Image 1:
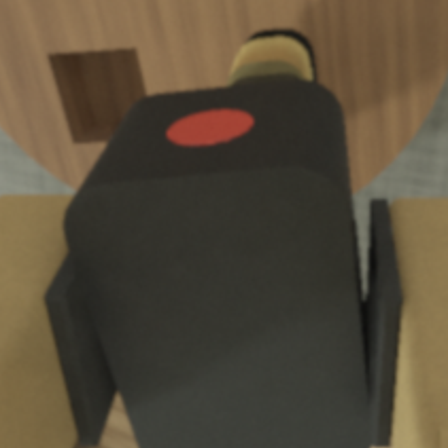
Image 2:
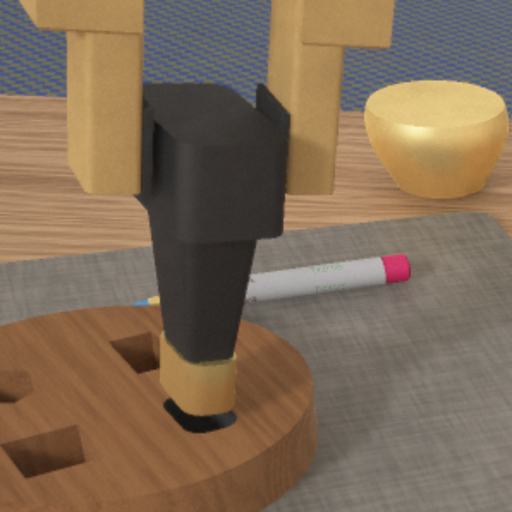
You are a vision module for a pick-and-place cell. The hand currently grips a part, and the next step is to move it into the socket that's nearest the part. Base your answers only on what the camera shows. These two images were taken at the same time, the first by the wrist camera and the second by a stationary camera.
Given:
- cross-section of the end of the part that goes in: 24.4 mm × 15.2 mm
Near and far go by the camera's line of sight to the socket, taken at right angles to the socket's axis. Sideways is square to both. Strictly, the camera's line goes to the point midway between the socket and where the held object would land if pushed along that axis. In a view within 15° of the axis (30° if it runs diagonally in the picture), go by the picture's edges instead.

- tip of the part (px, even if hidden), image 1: (277, 95)
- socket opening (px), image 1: (282, 87)
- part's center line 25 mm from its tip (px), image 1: (268, 143)
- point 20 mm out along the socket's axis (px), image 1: (261, 119)
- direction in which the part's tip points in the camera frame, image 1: [0.00, -0.55, 0.84]
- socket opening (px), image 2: (200, 411)
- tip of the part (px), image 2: (197, 395)
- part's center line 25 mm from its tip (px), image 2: (199, 316)
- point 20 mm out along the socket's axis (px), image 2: (190, 349)
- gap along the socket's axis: 5.3 mm
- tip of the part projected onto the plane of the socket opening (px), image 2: (199, 411)
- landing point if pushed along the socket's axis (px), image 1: (282, 87)
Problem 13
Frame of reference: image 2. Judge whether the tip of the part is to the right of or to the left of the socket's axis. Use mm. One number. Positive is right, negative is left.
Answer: 0.0
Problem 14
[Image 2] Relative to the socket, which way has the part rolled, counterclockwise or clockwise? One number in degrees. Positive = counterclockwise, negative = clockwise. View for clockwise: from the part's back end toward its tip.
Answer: 0
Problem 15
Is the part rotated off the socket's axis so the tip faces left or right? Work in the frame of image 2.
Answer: left
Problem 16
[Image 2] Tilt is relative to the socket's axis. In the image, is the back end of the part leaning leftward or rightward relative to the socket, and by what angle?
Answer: Rightward, 9°
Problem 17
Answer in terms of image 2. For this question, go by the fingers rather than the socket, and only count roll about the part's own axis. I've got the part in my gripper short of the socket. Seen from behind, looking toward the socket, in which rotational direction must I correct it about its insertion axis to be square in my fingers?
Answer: Clockwise
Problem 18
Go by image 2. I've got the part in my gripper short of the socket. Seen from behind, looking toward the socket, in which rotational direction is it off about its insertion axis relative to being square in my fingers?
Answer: Counter-clockwise
